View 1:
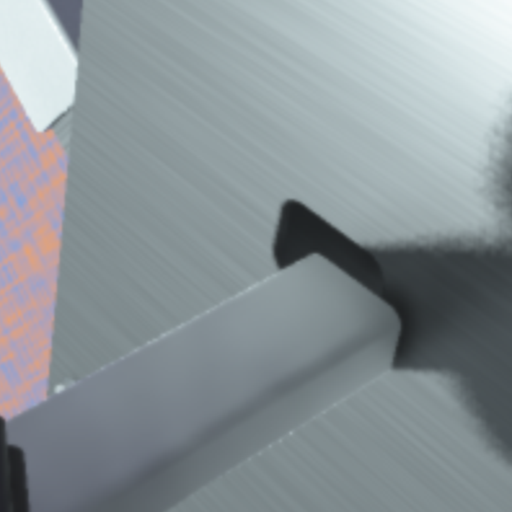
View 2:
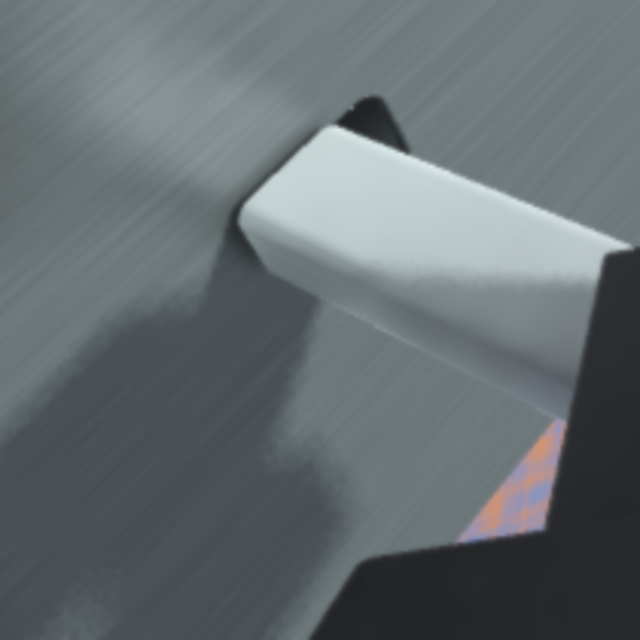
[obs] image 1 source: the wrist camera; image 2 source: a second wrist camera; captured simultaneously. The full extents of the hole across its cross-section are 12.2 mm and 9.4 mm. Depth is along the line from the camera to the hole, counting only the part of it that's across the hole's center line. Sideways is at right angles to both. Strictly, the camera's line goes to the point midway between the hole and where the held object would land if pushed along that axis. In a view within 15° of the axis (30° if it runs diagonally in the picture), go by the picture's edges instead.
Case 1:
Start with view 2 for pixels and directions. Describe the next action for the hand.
Shift the held workpiece 2.8 mm up in the image and 3.6 mm away from the camera. Then guide it straight in.

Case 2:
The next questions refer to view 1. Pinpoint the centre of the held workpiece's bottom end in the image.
(348, 312)

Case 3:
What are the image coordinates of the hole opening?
(325, 266)

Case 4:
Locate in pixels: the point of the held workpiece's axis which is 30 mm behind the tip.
(97, 459)

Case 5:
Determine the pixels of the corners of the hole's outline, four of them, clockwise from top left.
(283, 191), (387, 267), (367, 343), (269, 265)

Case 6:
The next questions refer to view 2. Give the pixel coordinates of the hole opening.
(344, 176)

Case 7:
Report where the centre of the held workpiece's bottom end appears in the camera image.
(305, 199)

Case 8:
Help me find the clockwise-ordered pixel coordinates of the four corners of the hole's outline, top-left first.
(265, 189), (377, 85), (417, 164), (311, 269)

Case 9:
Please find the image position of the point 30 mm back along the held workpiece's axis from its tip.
(566, 317)

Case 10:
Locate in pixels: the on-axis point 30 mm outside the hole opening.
(602, 287)

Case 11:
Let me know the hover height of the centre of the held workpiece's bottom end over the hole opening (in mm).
1.0 mm

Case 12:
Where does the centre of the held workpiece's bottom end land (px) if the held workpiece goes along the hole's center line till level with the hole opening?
(297, 195)

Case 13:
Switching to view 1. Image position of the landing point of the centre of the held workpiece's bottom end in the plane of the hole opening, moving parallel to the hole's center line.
(356, 308)

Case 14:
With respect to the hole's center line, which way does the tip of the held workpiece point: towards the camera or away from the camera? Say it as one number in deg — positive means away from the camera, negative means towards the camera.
0
